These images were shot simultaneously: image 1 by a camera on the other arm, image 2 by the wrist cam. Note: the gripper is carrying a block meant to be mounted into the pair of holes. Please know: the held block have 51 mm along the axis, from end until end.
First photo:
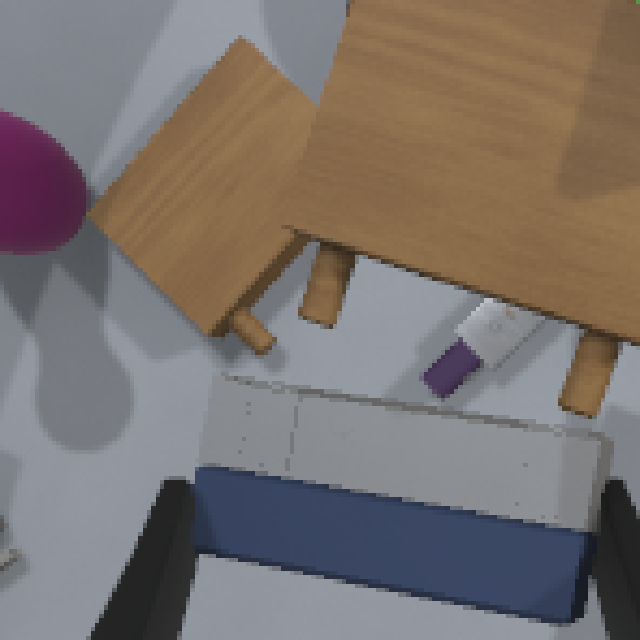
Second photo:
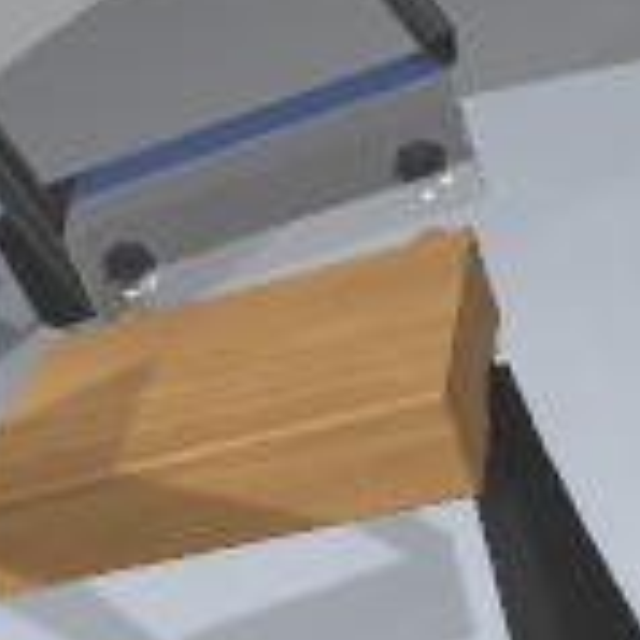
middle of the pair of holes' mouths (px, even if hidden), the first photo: (412, 407)
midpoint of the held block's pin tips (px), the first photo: (441, 367)
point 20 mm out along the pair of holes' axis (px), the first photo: (439, 259)
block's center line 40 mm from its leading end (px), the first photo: (539, 80)
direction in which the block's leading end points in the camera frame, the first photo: [-0.32, 0.94, 0.13]
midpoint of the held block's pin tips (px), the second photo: (283, 287)
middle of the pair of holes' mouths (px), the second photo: (273, 219)
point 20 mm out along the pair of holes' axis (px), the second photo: (279, 288)
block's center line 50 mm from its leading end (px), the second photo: (199, 498)
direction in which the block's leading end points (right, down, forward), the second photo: [0.22, -0.47, 0.86]
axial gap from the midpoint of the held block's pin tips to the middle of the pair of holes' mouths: 6.6 mm
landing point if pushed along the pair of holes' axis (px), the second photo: (281, 265)
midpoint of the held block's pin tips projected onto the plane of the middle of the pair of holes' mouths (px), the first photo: (433, 414)
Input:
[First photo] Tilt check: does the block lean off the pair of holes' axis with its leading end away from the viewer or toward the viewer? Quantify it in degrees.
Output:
away, 7.9°
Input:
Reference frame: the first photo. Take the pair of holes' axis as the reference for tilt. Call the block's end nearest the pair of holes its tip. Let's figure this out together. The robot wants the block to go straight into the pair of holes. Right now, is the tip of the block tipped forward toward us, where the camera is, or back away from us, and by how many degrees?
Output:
Back away from us, 7.9 degrees.
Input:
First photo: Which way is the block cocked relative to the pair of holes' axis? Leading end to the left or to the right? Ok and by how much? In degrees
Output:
left, 8.6°
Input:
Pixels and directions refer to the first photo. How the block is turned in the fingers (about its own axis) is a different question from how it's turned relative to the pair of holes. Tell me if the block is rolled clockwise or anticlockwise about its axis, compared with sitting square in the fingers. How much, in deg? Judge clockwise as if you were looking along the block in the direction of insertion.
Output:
anticlockwise, 20.7°
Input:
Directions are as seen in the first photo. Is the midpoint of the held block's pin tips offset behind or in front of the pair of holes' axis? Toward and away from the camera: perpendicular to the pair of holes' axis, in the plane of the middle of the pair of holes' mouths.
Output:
behind
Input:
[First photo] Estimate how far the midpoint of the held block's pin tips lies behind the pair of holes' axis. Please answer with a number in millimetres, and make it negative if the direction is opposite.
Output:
5.7
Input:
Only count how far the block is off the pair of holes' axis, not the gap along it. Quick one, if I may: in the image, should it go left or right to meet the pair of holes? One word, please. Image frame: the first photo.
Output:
left
